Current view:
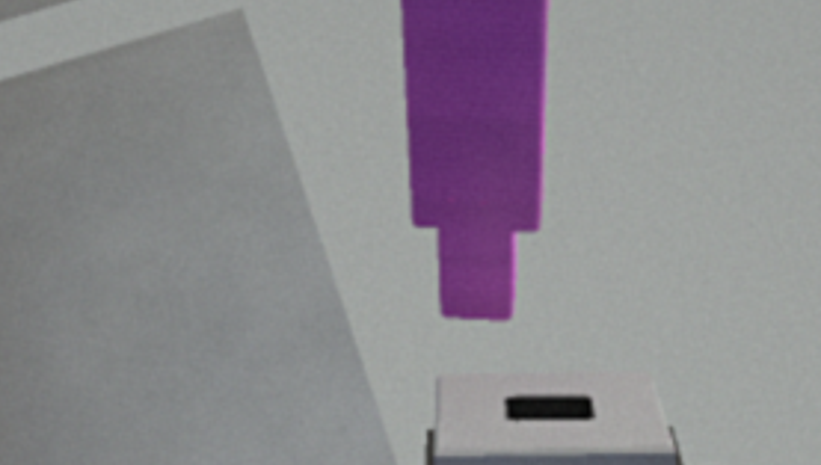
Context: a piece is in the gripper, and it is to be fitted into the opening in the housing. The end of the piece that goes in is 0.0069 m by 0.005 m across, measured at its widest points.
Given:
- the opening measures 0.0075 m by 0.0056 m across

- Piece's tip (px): (478, 303)
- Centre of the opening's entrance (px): (549, 407)
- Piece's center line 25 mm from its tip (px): (476, 59)
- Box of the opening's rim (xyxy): [503, 394, 596, 421]
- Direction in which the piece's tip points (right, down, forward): [0.01, 0.65, 0.76]
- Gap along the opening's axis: 3 mm
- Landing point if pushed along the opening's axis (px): (478, 334)

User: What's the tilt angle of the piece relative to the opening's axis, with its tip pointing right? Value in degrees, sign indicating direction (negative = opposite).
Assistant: -1

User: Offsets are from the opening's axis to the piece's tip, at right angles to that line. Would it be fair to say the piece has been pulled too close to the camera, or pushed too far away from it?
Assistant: pushed

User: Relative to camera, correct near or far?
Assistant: Near

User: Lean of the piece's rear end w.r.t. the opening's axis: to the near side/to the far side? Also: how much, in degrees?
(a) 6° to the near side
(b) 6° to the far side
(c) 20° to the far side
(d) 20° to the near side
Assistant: d

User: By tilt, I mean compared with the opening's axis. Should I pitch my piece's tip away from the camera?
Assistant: No.
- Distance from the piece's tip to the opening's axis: 20 mm
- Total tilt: 20°
